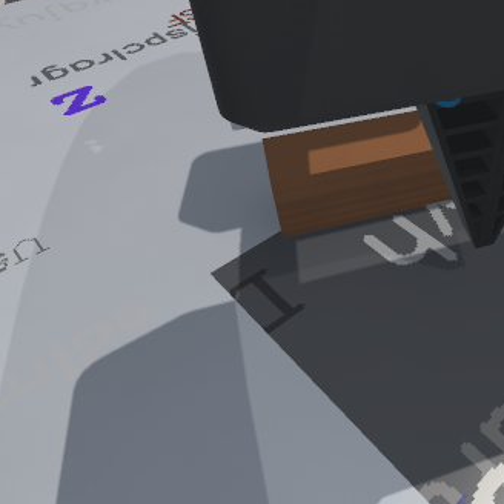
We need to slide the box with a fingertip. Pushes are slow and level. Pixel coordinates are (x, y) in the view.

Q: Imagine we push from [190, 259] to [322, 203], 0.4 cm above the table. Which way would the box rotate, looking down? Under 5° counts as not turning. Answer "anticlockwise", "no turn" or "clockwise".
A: no turn
